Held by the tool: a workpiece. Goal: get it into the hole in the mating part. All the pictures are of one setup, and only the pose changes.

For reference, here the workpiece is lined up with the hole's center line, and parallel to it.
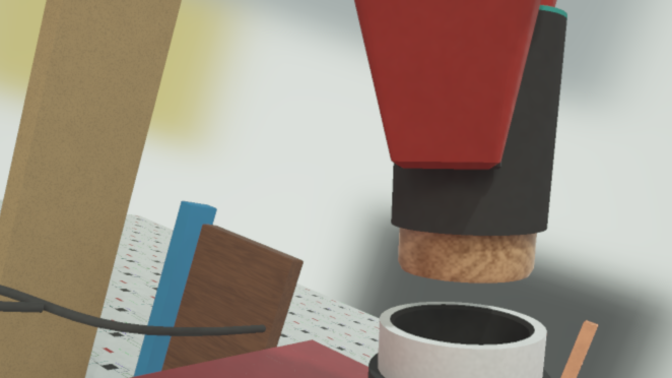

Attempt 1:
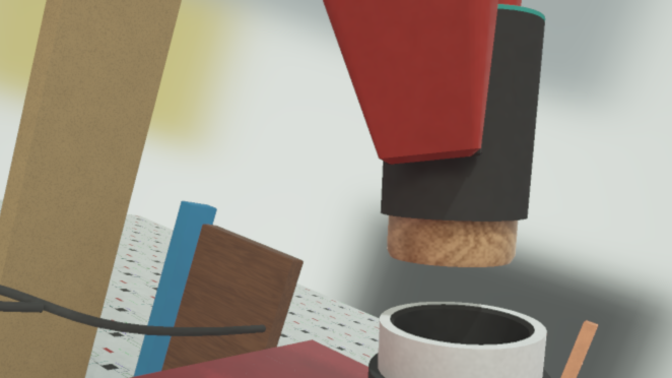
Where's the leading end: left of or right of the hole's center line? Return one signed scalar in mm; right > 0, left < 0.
-2.3

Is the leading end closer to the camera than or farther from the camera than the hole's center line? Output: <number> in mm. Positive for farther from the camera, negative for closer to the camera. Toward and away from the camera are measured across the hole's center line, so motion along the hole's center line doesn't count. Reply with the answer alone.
4.3

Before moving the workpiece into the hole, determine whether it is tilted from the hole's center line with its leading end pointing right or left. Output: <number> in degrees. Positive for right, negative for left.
0

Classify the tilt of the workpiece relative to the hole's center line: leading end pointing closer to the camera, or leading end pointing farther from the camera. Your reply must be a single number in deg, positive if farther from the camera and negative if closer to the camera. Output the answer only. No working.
-2

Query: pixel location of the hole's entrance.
(460, 322)

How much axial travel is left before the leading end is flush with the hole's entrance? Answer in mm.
9.3 mm

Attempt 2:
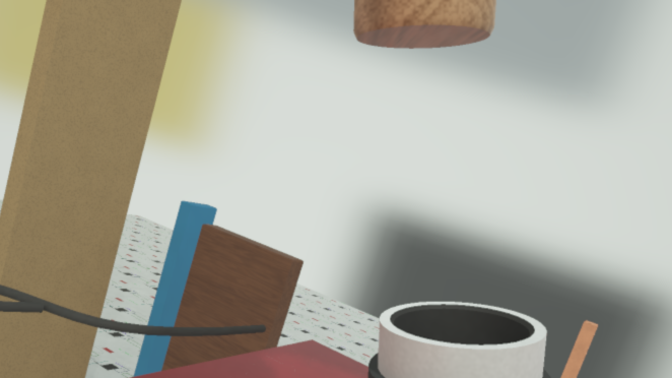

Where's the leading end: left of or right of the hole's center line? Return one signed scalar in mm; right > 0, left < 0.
-7.8

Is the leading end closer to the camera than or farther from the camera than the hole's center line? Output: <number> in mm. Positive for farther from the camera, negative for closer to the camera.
0.5

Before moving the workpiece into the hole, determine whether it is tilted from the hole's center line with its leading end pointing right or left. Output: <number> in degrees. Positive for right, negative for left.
0

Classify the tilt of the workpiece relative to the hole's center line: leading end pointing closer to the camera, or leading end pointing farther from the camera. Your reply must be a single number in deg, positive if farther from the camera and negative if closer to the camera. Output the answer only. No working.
0

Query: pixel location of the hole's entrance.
(460, 322)

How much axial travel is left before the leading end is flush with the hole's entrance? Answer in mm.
41.9 mm

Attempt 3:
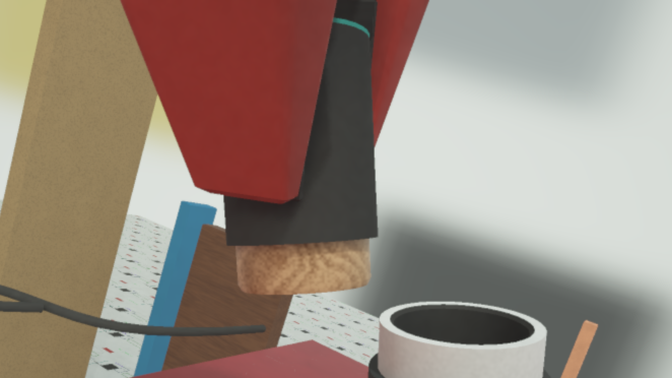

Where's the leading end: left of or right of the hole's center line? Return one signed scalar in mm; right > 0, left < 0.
-23.6

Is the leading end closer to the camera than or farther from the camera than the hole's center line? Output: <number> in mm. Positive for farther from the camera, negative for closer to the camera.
-6.1

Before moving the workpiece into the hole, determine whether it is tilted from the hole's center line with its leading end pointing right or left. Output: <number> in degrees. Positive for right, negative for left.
4

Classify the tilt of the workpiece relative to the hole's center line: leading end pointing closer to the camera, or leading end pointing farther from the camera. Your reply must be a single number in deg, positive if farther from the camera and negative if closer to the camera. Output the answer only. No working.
-6

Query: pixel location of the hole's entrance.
(460, 322)

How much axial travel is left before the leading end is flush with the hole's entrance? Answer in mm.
6.2 mm

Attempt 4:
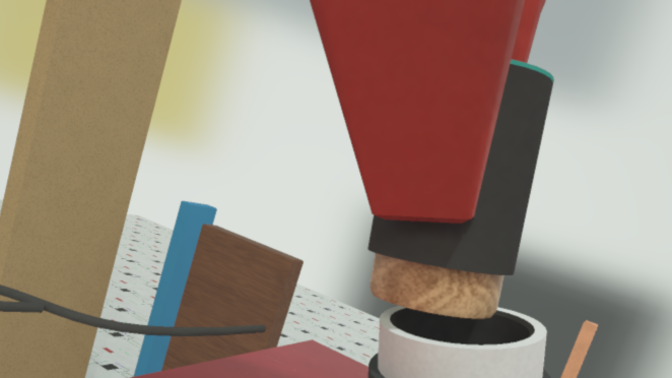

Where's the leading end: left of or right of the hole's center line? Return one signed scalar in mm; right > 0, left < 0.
-4.6

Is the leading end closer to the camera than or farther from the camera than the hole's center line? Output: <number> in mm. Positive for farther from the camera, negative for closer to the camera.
0.8

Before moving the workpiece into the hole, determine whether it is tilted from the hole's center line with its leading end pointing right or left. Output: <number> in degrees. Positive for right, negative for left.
-7

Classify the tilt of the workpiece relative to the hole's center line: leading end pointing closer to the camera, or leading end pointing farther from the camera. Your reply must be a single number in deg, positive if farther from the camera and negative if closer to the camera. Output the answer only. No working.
-6

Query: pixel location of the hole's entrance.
(460, 322)

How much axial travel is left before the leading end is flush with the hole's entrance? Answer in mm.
2.5 mm

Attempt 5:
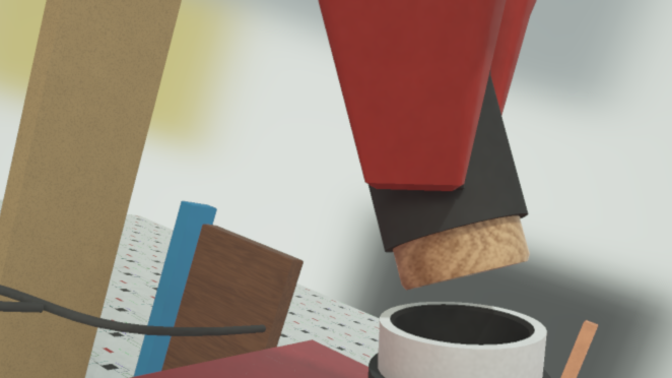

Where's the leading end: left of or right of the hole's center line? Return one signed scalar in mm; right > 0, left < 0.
0.3

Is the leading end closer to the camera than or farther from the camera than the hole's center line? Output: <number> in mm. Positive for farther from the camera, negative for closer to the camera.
2.3

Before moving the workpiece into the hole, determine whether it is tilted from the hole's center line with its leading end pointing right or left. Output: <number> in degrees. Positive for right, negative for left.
18

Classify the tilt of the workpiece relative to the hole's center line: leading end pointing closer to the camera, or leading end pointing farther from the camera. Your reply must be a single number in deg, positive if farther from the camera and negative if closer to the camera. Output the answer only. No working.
-13

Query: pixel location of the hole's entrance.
(460, 322)

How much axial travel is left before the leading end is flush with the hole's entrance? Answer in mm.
6.9 mm

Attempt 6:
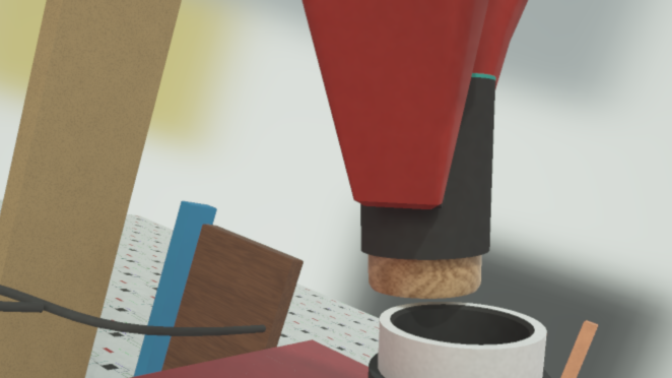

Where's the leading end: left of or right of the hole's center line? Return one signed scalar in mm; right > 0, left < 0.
-6.3

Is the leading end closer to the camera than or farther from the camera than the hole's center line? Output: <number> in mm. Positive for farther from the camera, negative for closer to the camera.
14.3

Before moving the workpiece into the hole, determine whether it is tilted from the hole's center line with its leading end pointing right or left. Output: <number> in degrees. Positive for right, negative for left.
2

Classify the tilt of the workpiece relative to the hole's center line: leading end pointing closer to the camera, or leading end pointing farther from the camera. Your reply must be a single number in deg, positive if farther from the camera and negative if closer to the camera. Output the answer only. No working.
0

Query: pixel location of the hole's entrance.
(460, 322)

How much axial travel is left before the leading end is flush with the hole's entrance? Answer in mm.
2.1 mm

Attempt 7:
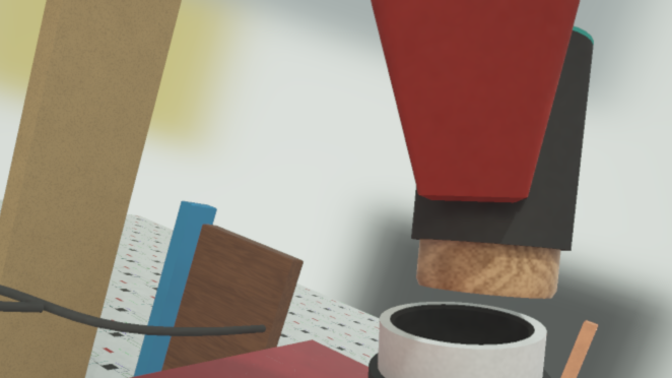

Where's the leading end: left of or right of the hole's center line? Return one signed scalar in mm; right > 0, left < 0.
3.1

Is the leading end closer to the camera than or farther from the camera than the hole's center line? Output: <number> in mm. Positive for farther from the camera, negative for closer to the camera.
-2.3

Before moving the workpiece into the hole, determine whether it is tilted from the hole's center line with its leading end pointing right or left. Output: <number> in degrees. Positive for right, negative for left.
-2

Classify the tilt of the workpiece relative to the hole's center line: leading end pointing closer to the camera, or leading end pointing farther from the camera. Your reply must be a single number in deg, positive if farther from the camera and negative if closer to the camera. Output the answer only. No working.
-10

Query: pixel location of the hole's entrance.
(460, 322)

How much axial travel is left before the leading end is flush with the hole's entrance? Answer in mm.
5.9 mm
